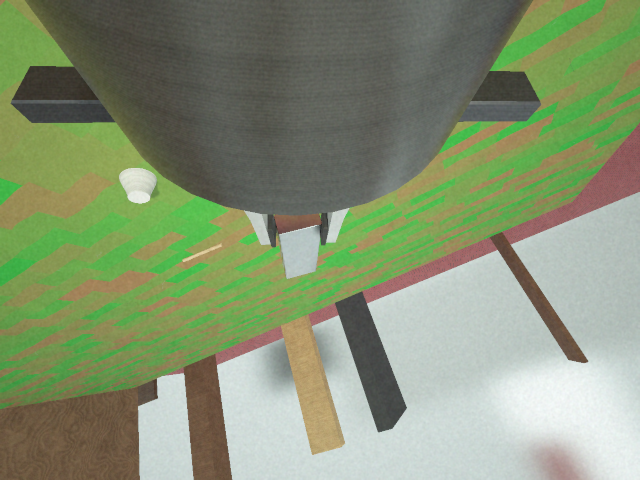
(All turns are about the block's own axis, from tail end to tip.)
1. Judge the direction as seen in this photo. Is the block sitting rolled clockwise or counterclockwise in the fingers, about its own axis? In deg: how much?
counterclockwise, 13.5 degrees
